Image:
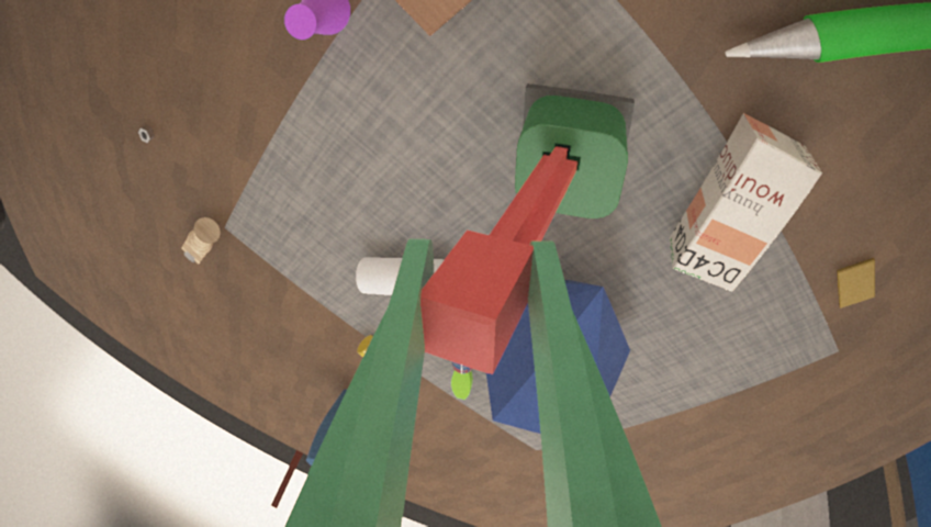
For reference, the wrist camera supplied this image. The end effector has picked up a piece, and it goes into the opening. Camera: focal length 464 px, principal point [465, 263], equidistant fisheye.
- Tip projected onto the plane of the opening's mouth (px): [561, 156]
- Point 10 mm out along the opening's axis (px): [558, 176]
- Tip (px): [560, 162]
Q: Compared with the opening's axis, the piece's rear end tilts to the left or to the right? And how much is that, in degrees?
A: 9° left
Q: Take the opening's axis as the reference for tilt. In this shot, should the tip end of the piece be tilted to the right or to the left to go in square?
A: It should be tilted to the left.
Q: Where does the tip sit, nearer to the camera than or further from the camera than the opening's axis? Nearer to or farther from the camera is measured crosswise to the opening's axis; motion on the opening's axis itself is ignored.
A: Nearer
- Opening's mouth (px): [560, 161]
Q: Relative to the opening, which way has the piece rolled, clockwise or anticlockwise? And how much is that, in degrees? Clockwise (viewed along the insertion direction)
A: 2° anticlockwise
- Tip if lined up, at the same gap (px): [559, 166]
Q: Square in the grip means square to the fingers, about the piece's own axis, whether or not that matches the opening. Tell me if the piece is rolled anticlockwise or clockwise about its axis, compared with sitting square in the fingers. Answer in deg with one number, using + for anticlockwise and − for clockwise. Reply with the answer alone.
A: 0
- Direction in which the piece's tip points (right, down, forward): [0.40, -0.58, 0.71]
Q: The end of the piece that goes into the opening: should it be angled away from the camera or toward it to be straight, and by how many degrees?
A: Toward the camera, 4°
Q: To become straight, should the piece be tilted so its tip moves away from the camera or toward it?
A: It should be tilted so its tip moves toward the camera.
